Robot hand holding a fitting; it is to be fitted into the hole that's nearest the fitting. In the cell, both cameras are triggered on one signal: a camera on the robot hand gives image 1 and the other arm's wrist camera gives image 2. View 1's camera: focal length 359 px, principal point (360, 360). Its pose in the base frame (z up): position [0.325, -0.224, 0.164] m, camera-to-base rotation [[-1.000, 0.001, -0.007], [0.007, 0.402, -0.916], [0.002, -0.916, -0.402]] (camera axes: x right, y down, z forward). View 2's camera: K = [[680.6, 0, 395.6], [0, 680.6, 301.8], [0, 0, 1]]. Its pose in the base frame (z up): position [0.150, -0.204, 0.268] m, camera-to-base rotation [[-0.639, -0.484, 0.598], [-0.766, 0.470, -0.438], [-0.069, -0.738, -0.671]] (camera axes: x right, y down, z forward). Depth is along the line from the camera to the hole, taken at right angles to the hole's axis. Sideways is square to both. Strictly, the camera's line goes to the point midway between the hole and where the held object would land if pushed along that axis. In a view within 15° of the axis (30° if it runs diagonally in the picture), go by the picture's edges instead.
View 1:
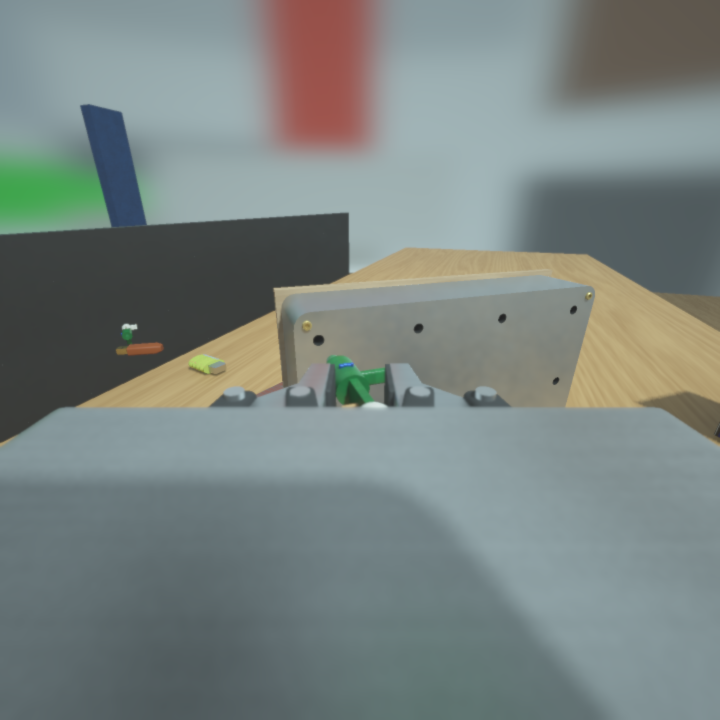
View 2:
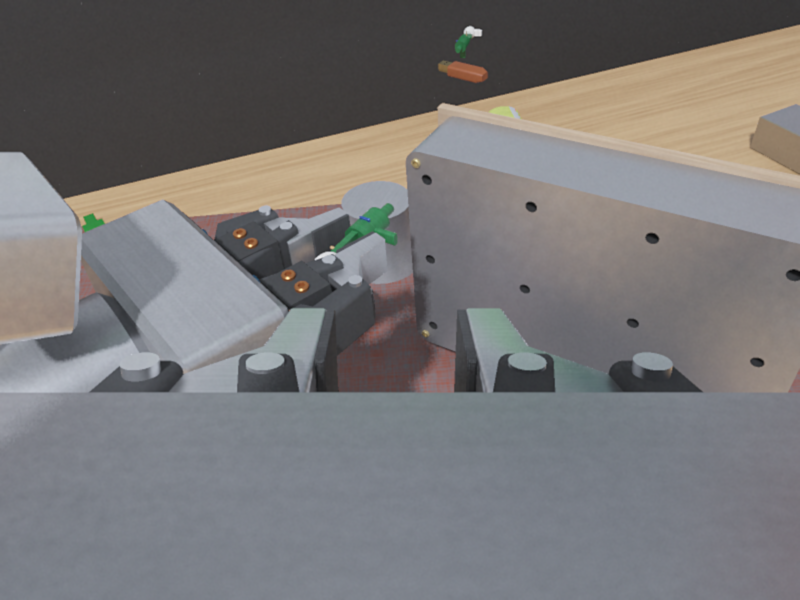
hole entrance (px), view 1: (318, 340)
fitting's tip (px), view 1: (332, 360)
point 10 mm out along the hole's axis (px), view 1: (324, 348)
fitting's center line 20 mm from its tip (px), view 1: (349, 385)
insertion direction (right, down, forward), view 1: [-0.34, -0.38, 0.86]
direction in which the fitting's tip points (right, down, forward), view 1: [-0.32, -0.38, 0.87]
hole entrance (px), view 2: (426, 179)
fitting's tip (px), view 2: (389, 207)
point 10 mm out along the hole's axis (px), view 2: (415, 191)
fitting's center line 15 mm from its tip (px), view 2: (369, 227)
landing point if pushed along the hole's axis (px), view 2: (423, 174)
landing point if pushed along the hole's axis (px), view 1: (314, 335)
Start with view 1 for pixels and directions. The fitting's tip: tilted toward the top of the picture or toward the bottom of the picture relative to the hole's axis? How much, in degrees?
0 degrees
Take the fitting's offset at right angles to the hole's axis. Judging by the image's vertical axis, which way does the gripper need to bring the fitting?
Down
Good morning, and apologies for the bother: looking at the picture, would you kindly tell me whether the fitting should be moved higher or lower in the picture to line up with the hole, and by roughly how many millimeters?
Lower, by 2.4 mm
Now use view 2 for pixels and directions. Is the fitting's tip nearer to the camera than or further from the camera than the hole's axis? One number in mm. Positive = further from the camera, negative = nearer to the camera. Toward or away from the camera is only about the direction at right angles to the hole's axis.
-0.8
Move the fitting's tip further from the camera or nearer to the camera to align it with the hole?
further
